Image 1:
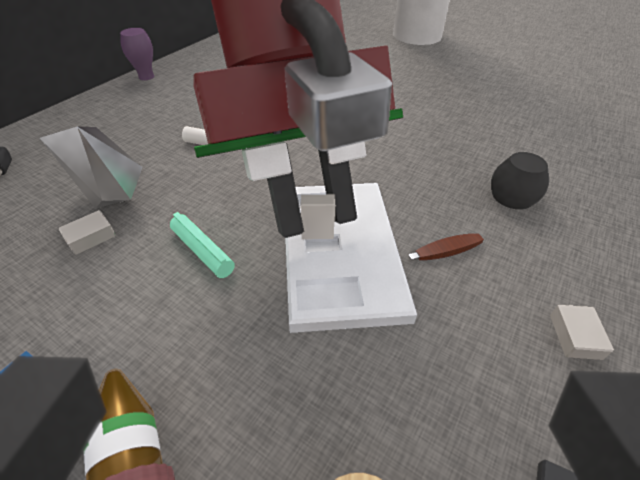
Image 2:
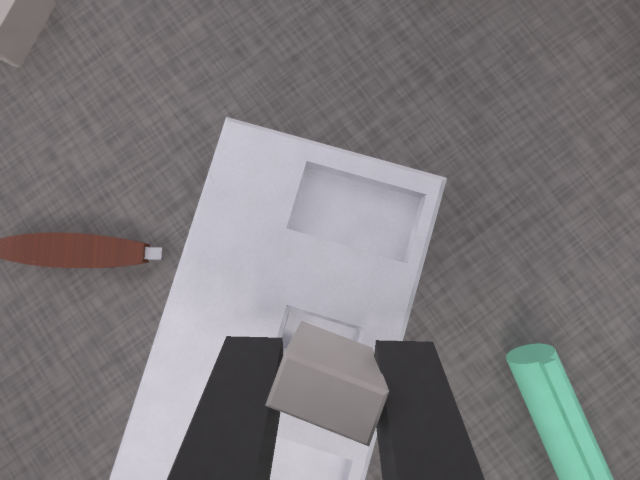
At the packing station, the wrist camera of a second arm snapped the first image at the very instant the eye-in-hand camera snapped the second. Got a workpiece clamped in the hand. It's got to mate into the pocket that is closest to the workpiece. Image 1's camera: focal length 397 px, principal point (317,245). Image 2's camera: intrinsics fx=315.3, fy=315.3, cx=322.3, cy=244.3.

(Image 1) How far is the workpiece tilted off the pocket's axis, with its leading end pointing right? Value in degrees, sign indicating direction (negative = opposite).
0

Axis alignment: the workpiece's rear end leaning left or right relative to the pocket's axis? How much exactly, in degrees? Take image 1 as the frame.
0 deg

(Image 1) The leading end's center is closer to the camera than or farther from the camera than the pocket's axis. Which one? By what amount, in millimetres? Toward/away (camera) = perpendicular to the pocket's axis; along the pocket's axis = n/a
0 mm

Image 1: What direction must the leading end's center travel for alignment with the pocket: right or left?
Right

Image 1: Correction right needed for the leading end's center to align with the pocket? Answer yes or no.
Yes

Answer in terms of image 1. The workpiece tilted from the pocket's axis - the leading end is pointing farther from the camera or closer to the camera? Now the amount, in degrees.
Closer, 3 deg

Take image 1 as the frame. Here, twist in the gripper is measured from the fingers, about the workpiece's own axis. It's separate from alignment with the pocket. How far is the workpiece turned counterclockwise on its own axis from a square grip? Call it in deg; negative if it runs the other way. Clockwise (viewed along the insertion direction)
-19

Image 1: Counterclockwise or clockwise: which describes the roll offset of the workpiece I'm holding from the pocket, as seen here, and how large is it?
Clockwise, 4°.

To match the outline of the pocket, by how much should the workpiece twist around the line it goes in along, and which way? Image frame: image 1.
Anticlockwise, 4°.
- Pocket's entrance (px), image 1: (322,242)
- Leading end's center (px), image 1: (317,234)
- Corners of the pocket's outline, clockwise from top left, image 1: (305,236), (338,235), (340,249), (306,251)
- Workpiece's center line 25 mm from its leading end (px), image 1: (317,203)
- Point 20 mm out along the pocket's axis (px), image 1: (323,220)
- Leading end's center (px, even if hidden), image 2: (329,351)
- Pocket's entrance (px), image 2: (318,341)
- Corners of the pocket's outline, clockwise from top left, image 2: (288,309), (361,331), (349,373), (276,351)
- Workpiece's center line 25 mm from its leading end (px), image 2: (327,391)
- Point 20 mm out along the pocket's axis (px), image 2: (315,360)
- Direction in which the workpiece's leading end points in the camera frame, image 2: [0.04, 0.03, 1.00]
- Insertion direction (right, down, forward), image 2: [0.02, 0.07, 1.00]
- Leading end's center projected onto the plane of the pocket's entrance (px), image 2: (329,344)
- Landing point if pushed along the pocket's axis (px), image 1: (317,243)
